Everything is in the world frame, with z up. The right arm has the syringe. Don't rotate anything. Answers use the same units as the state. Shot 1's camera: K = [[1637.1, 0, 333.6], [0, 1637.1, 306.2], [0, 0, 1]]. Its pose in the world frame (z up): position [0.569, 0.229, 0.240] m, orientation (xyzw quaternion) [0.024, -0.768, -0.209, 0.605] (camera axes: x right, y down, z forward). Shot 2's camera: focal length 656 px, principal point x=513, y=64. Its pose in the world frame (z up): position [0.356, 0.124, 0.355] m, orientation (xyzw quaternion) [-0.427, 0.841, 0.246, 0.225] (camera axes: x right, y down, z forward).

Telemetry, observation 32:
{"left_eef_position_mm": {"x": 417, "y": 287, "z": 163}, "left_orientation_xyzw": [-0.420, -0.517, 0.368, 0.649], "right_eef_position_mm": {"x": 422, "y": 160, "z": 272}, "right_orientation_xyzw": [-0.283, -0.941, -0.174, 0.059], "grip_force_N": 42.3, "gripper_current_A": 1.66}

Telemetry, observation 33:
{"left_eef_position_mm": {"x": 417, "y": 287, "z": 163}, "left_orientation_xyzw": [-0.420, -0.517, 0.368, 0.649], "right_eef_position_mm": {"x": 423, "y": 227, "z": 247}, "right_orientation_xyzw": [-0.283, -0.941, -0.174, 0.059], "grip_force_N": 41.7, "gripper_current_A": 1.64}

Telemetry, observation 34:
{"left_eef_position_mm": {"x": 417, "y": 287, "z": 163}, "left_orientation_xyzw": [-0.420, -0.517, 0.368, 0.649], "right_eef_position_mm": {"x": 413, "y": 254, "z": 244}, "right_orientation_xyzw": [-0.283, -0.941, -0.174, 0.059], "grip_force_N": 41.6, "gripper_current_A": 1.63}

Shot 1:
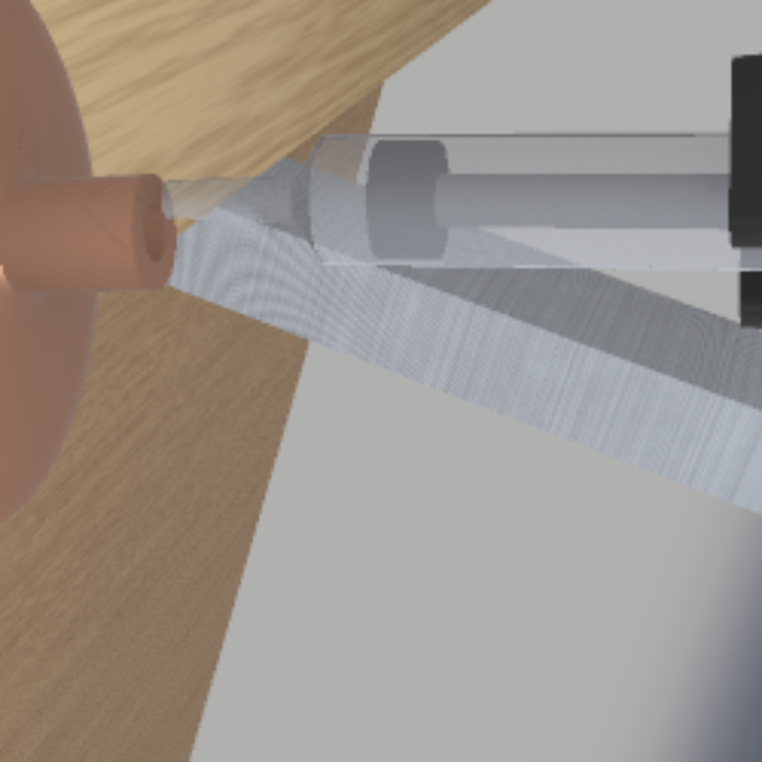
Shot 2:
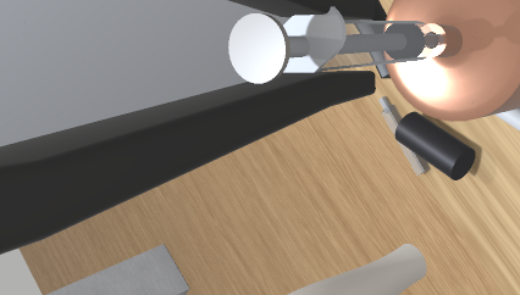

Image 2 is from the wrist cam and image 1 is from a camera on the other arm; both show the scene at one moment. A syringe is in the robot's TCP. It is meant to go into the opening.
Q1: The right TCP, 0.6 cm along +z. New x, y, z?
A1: {"x": 413, "y": 254, "z": 250}
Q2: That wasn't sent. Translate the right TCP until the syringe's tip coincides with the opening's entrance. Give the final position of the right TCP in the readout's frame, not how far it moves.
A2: {"x": 415, "y": 257, "z": 244}
